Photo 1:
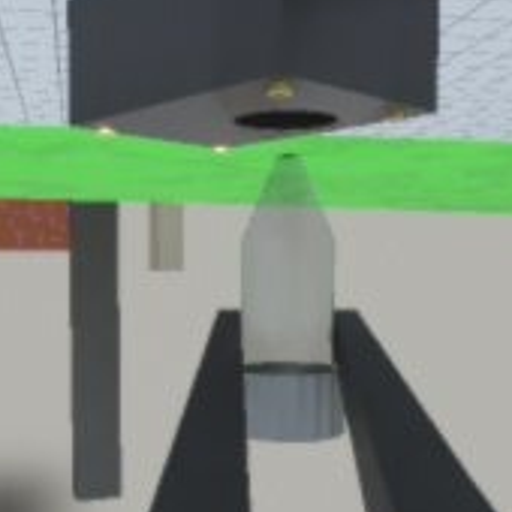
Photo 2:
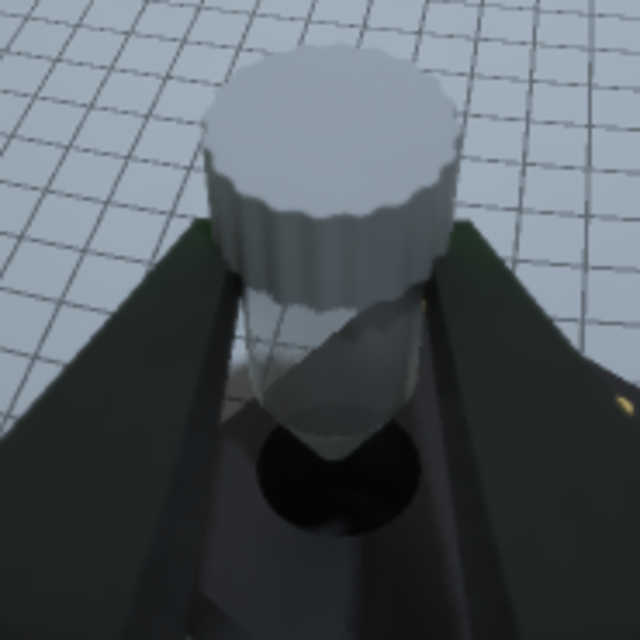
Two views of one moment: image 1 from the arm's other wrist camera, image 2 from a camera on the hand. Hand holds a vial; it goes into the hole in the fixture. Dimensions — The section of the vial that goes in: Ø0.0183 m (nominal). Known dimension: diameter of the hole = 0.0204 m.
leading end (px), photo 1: (288, 155)
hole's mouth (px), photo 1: (285, 120)
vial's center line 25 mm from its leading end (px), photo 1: (287, 285)
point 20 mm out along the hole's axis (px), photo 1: (284, 224)
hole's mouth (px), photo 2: (338, 467)
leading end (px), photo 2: (333, 444)
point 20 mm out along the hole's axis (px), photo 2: (338, 380)
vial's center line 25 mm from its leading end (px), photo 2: (332, 322)
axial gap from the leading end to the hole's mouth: 6.8 mm
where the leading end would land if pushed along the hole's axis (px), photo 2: (334, 471)
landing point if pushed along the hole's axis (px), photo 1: (288, 120)
